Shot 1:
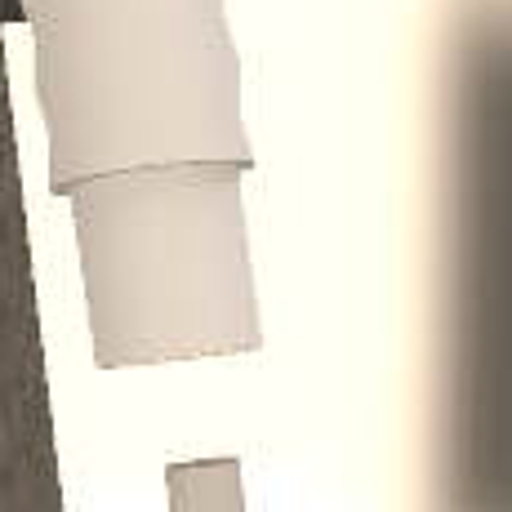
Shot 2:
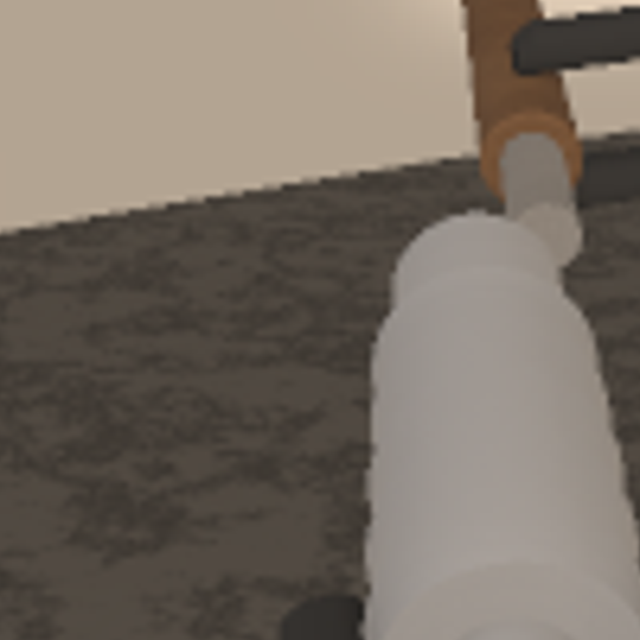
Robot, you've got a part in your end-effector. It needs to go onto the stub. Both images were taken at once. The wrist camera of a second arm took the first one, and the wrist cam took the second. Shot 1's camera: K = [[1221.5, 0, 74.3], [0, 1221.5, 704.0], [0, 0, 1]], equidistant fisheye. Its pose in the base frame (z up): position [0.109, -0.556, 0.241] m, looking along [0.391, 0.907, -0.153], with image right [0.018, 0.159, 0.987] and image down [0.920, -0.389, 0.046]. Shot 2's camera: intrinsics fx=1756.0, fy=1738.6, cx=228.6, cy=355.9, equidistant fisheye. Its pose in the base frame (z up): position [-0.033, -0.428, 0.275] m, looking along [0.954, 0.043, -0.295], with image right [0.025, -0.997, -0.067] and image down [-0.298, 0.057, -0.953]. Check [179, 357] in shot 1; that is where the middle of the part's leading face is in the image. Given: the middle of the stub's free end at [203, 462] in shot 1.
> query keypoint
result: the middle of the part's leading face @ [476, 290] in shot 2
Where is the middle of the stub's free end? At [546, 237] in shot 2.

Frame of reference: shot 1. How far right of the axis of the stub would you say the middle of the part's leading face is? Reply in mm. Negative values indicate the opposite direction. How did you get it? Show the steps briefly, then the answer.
Leading end at [179, 357], stub at [203, 462]
Gap along the axis ≈ 9.1 mm
Pushed straight on, it lands at [191, 455]
Its miss has a component of 10.3 px left
Scale that way ≈ 11.2 px/mm
Offset = 10.3 / 11.2 = 0.9 mm
So: -0.9
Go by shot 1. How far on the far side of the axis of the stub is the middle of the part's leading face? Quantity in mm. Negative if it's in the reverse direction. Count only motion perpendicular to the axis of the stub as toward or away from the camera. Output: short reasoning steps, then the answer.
Shot 1: leading end at [179, 357], stub at [203, 462]
Shot 2: leading end at [476, 290], stub at [546, 237]
Let g be the gap along the axis, d the offset away from shot 1's camera, and s the offset to the right in shot 1
s ≈ -0.9 mm
In shot 1 it looks 9.8 mm out along the axis: 0.99 g + 0.11 d = 9.8
In shot 2 it looks -7.1 mm across the axis (right is positive): -1.0 d + 0.08 s = -7.1
Solving: g = 9.1 mm, d = 7.0 mm
So: +7.0
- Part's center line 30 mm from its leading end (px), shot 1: [131, 40]
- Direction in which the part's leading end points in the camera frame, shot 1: [0.15, 0.94, 0.30]
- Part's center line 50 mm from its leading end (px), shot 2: [505, 588]
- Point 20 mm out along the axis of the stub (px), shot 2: [561, 321]
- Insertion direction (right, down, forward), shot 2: [0.10, -0.43, 0.90]
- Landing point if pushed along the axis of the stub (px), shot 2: [474, 253]
